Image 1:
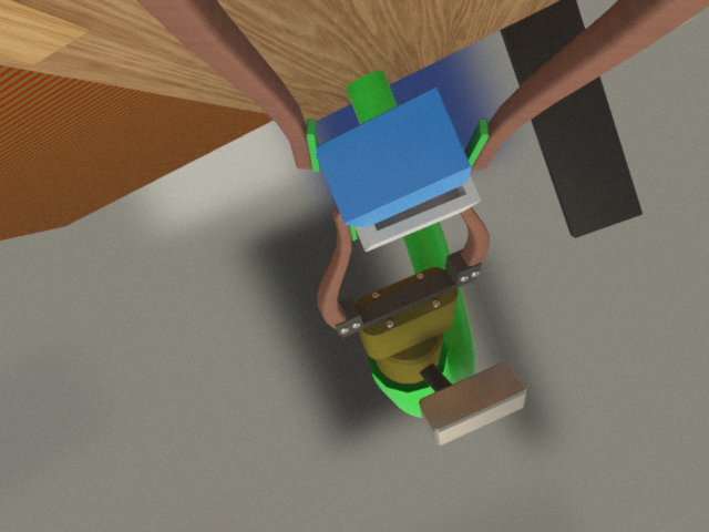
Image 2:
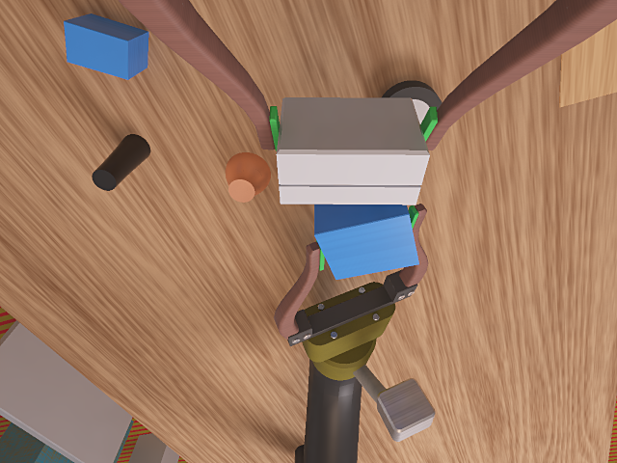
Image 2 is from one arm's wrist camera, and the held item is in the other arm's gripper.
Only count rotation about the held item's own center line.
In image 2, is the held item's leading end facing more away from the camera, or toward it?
Toward

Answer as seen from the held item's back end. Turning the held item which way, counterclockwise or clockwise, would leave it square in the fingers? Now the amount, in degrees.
Clockwise, 23 degrees

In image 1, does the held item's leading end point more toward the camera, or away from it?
Away

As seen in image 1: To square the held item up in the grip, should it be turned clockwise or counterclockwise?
Clockwise
